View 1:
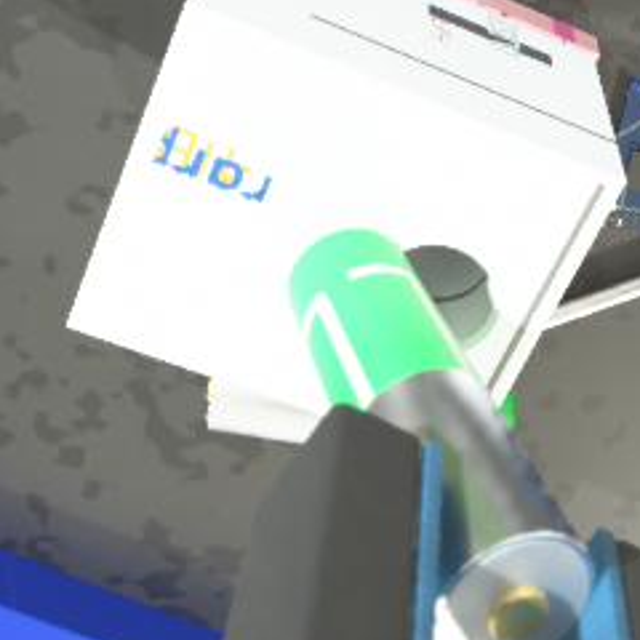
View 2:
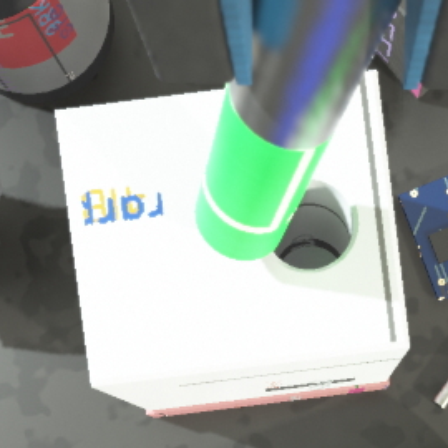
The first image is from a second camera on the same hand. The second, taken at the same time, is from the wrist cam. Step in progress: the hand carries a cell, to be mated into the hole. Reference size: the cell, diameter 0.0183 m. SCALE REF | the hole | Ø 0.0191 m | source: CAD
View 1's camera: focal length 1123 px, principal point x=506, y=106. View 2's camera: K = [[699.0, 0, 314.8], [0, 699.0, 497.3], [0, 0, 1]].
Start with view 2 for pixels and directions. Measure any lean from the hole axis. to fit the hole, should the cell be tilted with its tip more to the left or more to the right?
right
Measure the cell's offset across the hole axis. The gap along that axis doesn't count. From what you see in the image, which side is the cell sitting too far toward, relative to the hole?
The left
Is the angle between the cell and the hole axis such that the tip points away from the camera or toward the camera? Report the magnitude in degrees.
8 degrees toward
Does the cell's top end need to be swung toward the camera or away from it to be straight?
The top end needs to be swung toward the camera.
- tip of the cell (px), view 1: x=346, y=281
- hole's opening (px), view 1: x=433, y=301
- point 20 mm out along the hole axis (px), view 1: x=428, y=381
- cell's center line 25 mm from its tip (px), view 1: x=396, y=378
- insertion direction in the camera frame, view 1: [-0.03, -0.40, 0.92]
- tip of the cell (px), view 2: x=239, y=220
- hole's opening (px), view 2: x=308, y=222
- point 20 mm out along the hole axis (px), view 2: x=307, y=182
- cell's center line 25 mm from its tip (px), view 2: x=268, y=142
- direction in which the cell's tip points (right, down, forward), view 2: [-0.30, 0.16, 0.94]
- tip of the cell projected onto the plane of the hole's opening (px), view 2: x=241, y=227
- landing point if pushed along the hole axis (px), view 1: x=349, y=265
